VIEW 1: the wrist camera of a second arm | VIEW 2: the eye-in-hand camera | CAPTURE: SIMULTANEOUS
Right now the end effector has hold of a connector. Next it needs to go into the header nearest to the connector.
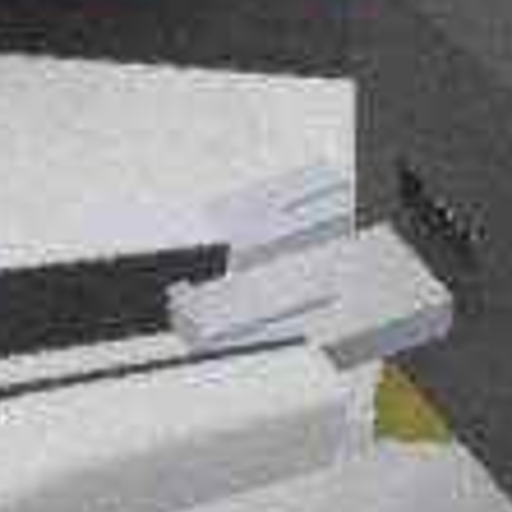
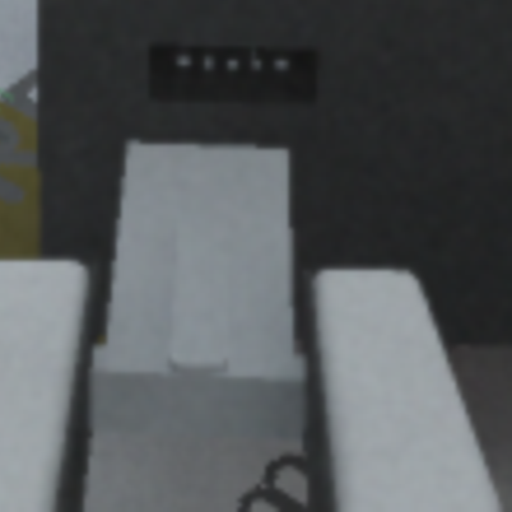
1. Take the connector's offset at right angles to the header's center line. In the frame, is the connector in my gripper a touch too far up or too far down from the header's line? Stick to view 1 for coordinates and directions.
down

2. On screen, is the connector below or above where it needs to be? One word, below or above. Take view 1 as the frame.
below

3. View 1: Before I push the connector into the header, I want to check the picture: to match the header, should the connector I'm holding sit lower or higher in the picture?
higher

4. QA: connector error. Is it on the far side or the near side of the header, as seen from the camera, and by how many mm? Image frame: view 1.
Far side, 7 mm

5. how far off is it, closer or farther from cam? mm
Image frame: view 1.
farther, 7 mm
